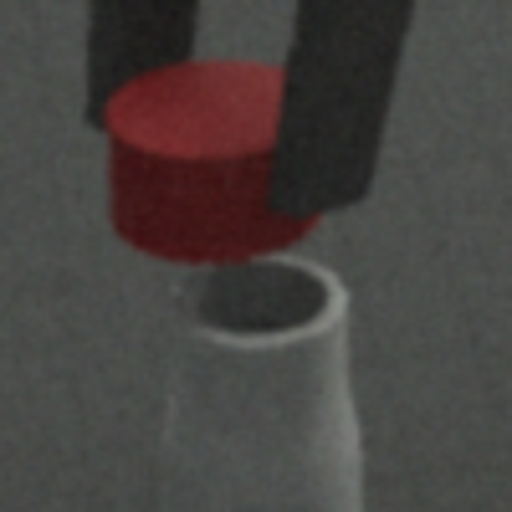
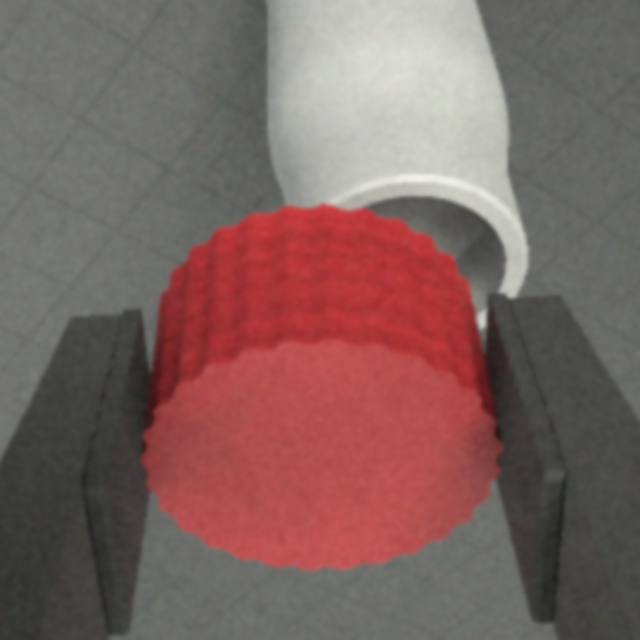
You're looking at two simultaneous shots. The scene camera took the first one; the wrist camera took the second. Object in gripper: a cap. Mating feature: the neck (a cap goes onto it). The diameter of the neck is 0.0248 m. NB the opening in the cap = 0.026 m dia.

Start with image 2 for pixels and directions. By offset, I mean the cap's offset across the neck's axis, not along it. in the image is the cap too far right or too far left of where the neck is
too far left
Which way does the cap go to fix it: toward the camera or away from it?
Away from the camera, 2.5 mm.
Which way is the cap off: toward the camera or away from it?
Toward the camera, 2.5 mm.
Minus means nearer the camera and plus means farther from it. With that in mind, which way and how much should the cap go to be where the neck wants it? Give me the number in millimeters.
+2.5 mm
